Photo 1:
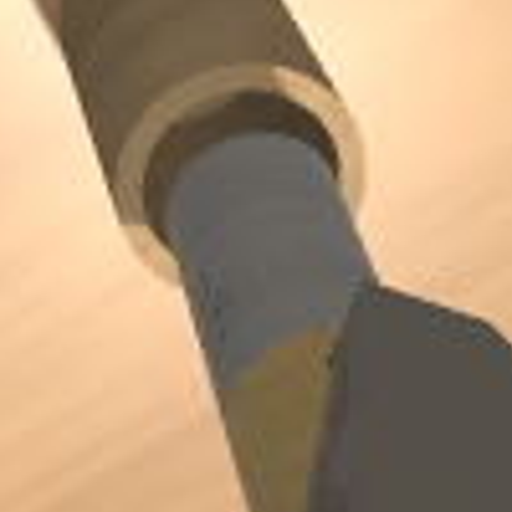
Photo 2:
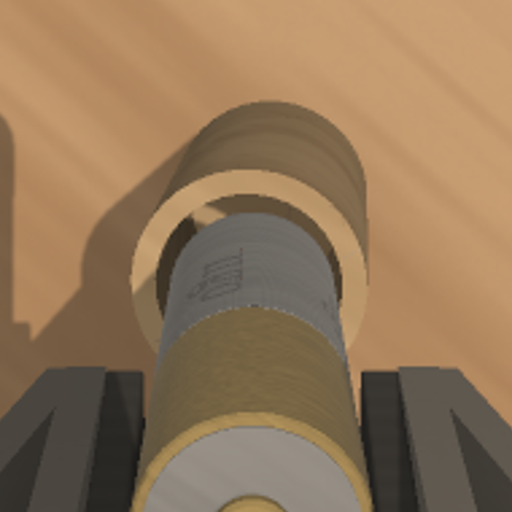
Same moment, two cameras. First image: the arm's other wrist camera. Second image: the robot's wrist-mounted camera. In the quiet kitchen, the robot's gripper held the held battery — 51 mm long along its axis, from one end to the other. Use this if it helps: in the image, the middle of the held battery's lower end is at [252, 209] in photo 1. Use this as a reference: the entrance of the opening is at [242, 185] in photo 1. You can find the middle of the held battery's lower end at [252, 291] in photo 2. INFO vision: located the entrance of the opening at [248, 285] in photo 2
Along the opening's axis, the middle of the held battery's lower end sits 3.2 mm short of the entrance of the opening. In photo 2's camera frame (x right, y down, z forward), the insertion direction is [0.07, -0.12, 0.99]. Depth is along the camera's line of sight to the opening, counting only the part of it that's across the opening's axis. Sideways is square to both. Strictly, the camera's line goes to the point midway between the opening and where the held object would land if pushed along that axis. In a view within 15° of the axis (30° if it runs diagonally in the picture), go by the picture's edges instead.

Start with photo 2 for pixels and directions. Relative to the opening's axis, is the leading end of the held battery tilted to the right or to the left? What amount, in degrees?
4° left
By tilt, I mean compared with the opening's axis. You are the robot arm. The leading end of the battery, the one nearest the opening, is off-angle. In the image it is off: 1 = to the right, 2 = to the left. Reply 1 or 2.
2
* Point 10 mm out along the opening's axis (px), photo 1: [267, 240]
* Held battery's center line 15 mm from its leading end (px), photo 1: [287, 308]
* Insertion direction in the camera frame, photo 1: [-0.22, -0.56, 0.80]
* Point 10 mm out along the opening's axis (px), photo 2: [240, 318]
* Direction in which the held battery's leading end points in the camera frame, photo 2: [0.00, -0.12, 0.99]
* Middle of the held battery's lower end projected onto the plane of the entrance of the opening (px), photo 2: [254, 281]
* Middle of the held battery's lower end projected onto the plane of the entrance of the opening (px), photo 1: [244, 192]
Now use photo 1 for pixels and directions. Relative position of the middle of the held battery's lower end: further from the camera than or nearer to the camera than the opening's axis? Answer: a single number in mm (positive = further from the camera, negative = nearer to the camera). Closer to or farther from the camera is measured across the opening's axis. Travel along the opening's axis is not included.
+0.7
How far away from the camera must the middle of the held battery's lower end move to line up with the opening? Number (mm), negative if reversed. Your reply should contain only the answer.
-0.7
